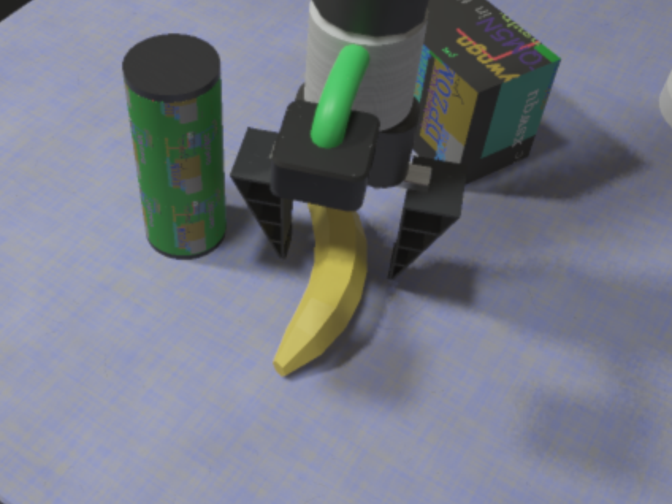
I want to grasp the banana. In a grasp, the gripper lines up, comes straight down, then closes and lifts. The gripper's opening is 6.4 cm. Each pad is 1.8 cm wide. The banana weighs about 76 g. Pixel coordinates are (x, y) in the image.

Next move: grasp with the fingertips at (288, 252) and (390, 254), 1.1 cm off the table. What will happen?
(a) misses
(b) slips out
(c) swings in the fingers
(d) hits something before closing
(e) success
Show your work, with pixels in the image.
Way in: clear.
The fingers overlap it by 1.7 cm from their tips.
Width at the pads: 3.2 cm
Once gripped, the pads press on it head-on.
Weight: about 76 g
Center of mass: (330, 265), 1.7 cm horizontally from the middle of where it's gripped
The pads can hold that.
Answer: e
